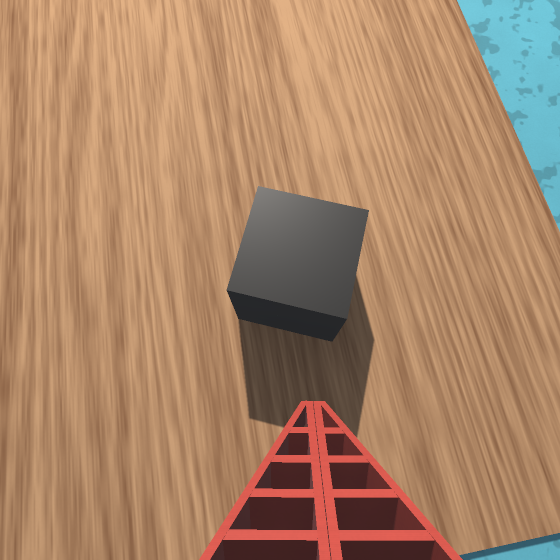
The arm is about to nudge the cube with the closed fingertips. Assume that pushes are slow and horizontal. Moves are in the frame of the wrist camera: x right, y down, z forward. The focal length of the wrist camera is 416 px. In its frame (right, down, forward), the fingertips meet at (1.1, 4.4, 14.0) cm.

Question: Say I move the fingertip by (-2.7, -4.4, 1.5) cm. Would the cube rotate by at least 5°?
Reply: Yes.

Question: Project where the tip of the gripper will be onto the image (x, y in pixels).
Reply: (236, 278)

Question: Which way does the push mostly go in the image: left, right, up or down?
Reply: up

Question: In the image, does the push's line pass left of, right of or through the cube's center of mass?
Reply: Left of it

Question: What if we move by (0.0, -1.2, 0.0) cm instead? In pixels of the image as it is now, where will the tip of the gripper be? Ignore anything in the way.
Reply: (312, 374)

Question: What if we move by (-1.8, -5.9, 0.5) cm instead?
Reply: (261, 237)
